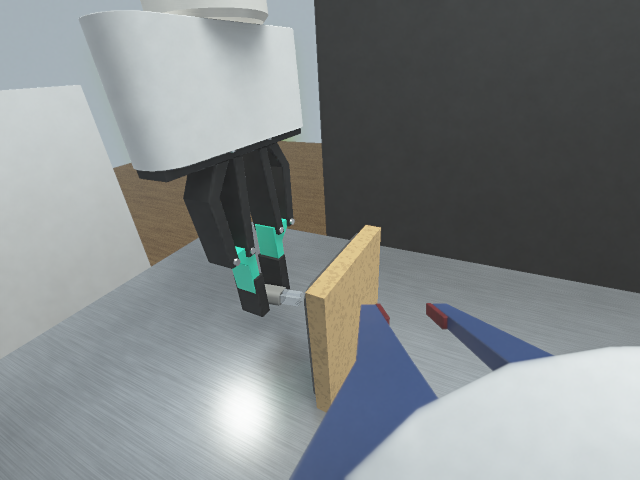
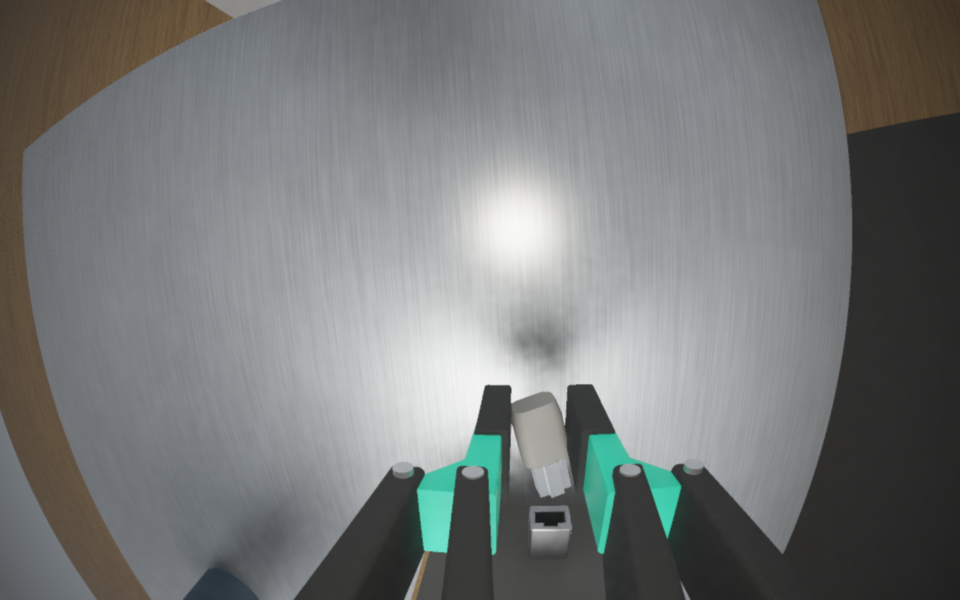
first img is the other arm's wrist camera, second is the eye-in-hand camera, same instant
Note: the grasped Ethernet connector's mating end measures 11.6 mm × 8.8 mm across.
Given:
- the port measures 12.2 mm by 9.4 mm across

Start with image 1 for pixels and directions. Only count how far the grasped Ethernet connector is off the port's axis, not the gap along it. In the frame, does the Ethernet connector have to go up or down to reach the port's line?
It has to go down in the frame.
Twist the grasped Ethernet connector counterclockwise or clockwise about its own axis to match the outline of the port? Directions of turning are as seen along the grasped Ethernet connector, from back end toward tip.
clockwise
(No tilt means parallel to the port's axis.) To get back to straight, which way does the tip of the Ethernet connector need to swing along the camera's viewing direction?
Toward the camera
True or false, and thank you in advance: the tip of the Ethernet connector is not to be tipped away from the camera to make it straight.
True
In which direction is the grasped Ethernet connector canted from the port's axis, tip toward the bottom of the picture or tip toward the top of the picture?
up
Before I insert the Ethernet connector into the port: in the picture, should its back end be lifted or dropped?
Lifted
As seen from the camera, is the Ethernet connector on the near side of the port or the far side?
near
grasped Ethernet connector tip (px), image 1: x=301, y=299
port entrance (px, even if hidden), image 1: x=323, y=311
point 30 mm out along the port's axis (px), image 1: x=291, y=300
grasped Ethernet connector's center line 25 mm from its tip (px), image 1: x=271, y=294
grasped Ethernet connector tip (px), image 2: x=553, y=487
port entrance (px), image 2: x=550, y=517
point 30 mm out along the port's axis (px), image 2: x=555, y=456
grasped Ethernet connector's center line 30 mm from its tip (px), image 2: x=537, y=420
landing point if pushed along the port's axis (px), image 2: x=549, y=526
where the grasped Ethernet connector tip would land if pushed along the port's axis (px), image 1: x=323, y=306
